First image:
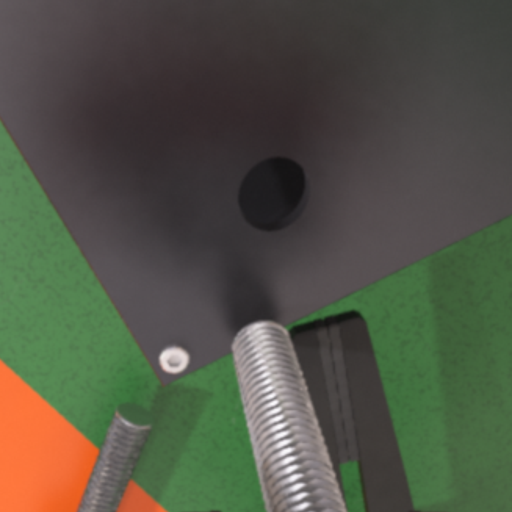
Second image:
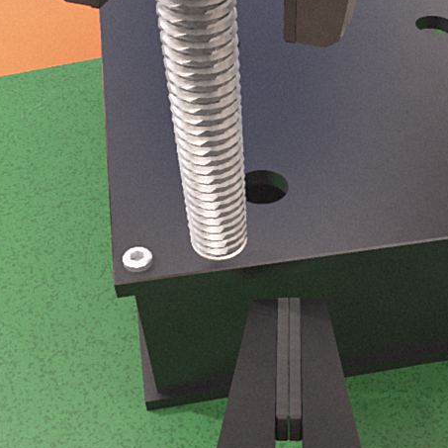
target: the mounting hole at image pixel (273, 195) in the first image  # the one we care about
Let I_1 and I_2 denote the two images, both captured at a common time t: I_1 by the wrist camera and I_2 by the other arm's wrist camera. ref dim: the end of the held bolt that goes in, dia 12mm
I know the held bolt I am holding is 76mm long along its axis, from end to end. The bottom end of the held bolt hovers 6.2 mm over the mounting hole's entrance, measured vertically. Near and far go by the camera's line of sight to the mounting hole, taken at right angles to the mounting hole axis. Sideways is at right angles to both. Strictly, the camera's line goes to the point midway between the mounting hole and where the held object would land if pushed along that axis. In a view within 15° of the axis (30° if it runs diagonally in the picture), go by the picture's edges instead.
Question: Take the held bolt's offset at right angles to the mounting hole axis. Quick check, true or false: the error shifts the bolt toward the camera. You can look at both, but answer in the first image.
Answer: False
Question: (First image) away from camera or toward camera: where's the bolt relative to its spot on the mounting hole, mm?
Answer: away from camera, 24.4 mm
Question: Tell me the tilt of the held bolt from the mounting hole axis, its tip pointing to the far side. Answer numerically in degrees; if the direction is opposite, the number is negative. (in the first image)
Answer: -4.6
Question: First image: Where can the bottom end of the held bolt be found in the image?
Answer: (260, 345)
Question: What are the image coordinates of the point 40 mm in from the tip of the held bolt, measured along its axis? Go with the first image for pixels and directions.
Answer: (296, 478)
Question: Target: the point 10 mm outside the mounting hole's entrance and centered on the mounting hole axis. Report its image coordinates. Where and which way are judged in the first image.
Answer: (282, 214)
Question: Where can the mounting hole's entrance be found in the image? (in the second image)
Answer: (261, 186)
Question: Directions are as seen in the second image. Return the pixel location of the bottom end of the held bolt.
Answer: (219, 240)
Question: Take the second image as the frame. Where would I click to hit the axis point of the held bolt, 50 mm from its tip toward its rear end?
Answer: (197, 16)
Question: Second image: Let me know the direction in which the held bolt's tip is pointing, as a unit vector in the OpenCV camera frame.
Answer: [-0.02, 0.59, 0.80]
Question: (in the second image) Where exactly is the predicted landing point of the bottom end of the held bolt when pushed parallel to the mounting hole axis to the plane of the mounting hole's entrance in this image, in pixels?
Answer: (221, 261)
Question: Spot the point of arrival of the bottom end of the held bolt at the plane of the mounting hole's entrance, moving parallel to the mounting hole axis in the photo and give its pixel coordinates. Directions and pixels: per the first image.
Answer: (256, 331)
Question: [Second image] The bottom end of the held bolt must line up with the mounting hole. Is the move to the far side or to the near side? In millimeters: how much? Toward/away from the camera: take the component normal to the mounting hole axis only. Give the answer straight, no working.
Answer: far side, 25.0 mm
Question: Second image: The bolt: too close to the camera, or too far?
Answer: Too close
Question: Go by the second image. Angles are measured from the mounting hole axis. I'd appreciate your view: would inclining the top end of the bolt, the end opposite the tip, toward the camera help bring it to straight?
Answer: No
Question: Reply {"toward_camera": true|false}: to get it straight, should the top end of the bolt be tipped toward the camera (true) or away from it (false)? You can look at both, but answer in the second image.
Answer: {"toward_camera": false}
